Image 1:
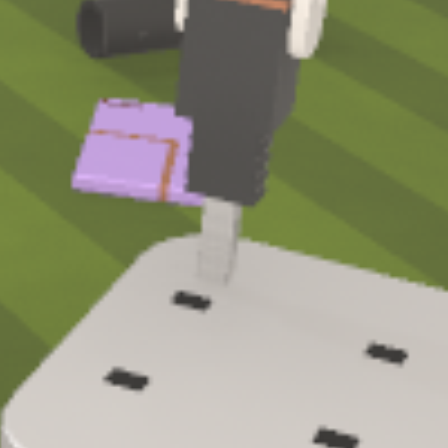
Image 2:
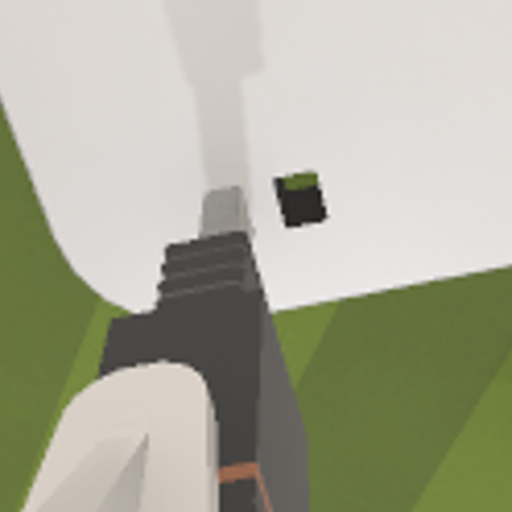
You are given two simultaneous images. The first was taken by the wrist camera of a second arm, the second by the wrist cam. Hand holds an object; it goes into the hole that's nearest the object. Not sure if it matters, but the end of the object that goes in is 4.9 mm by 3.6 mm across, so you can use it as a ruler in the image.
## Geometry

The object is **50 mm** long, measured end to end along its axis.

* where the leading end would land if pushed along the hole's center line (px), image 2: (229,204)
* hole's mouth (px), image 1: (191,301)

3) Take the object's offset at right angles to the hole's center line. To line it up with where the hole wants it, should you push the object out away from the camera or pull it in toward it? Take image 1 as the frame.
Pull in

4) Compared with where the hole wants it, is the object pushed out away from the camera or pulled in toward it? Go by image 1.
Pushed out
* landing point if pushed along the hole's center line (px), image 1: (213,284)

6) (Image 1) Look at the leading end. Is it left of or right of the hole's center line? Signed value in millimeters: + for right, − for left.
3
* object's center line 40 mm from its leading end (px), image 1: (244,30)
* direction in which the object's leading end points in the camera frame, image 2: [0.00, -0.53, 0.85]
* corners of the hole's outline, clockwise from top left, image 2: (272,178), (315,169), (328,220), (285,229)
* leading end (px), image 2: (229,209)
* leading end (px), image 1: (214,278)
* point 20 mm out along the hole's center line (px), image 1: (206,178)
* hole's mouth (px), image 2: (300,200)
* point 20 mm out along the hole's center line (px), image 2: (301,315)
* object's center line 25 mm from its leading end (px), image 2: (214,364)

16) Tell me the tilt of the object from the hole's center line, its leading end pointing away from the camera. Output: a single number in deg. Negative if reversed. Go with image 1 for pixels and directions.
0
